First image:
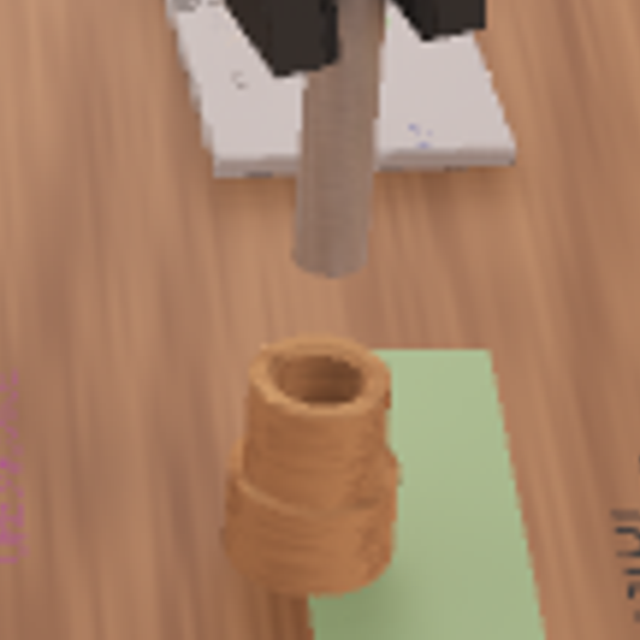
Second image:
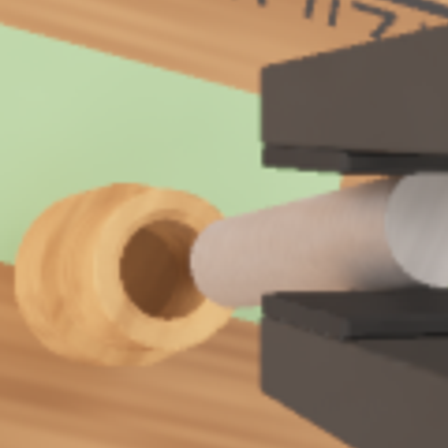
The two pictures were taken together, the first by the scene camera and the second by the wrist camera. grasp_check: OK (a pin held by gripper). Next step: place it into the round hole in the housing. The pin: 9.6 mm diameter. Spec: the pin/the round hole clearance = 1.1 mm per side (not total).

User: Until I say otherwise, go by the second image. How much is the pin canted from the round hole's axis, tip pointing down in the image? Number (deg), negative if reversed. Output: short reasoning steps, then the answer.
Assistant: Tip at (234, 263)
30 mm back along its center line: (348, 242)
If it were straight, that would be at (360, 248)
The difference has a component of 7.3 px up in the image
At about 11.28 px/mm, that's 7.3 / 11.28 = 0.6 mm
Its back end leans asin(0.6 / 30) = 1° that way, so its tip points down in the image
Answer: 1
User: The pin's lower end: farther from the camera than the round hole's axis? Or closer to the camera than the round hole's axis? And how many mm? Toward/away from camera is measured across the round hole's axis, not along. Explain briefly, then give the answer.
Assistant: The second image: tip at (234, 263), round hole at (170, 269)
The first image: tip at (329, 257), round hole at (320, 374)
Let g be the gap along the axis, d the offset away from the second image's camera, and s the offset downward in the second image
s ≈ 0.2 mm
In the second image it looks 6.7 mm out along the axis: 0.34 g + 0.94 d = 6.7
In the first image it looks 15.0 mm out along the axis: 0.82 g - 0.52 d - 0.26 s = 15.0
Solving: g = 18.6 mm, d = 0.4 mm
Answer: Farther, 0.4 mm
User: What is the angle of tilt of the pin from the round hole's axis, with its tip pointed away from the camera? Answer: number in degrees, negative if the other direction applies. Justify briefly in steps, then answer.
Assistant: Tip at (234, 263)
30 mm back along its center line: (348, 242)
If it were straight, that would be at (360, 248)
The difference has a component of 11.8 px closer to the camera
At about 10.19 px/mm, that's 11.8 / 10.19 = 1.2 mm
Its back end leans asin(1.2 / 30) = 2° that way, so its tip points farther from the camera
Answer: 2
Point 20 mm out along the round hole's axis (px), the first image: (329, 247)
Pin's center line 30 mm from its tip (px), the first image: (344, 54)
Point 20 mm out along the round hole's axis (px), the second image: (236, 261)
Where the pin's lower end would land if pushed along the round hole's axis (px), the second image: (173, 270)
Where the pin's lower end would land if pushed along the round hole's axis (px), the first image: (320, 375)
